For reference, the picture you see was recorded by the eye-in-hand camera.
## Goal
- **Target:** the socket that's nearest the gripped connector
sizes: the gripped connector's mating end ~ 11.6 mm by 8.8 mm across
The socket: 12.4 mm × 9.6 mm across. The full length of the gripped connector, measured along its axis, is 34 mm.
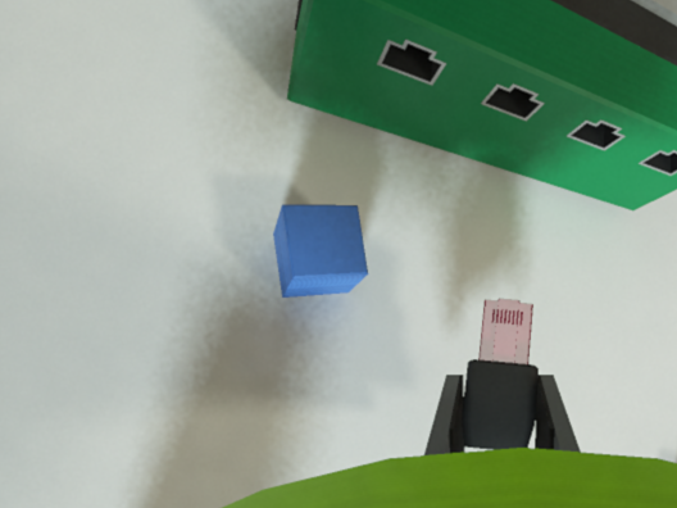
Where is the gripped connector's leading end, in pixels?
(508, 304)
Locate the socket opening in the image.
(512, 103)
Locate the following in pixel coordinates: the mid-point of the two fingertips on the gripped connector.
(499, 417)
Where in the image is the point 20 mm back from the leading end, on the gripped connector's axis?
(501, 387)
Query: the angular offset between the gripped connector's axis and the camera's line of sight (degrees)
75
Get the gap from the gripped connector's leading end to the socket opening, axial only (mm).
54.0
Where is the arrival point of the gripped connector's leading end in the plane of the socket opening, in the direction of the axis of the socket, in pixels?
(517, 105)
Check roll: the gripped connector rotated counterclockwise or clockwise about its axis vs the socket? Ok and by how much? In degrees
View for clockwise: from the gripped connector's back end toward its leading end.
28° counterclockwise
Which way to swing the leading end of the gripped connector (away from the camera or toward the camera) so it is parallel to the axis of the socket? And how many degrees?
1° toward
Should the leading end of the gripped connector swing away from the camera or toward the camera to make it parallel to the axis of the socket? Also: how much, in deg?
1° toward
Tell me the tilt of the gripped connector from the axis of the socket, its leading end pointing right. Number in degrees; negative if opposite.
2
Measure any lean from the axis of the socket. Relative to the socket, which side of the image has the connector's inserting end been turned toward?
Right
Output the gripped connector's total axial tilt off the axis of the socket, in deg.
3
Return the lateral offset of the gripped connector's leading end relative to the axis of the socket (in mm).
1.5
